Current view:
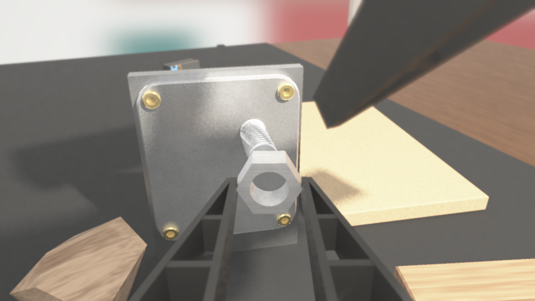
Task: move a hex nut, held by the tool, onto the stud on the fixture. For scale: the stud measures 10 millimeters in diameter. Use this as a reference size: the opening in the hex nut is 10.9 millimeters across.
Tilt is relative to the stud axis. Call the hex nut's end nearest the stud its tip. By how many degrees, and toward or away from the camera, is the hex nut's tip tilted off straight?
6 degrees, away from the camera.

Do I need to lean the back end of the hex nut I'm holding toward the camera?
No.

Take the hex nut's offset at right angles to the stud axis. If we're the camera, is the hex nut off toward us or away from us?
away from us

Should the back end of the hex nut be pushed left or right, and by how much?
Right, 9°
